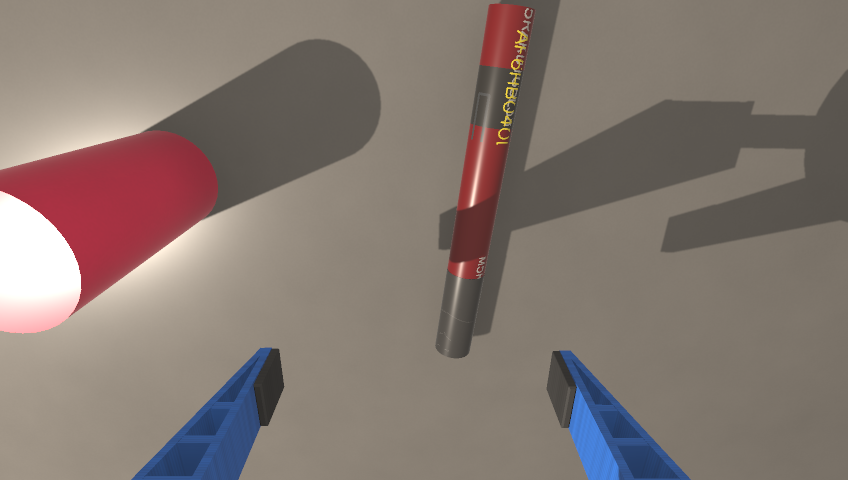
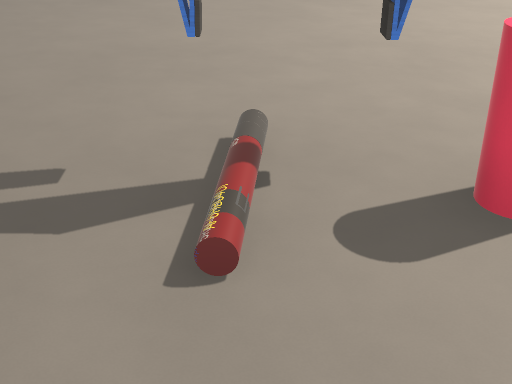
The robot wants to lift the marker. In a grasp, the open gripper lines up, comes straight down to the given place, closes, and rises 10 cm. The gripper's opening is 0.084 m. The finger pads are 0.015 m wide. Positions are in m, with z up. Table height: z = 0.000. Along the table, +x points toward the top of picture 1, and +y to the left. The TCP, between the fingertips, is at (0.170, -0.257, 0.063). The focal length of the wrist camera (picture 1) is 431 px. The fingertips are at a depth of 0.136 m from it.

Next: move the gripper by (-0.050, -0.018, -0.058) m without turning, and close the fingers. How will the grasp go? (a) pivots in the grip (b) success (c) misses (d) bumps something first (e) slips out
c
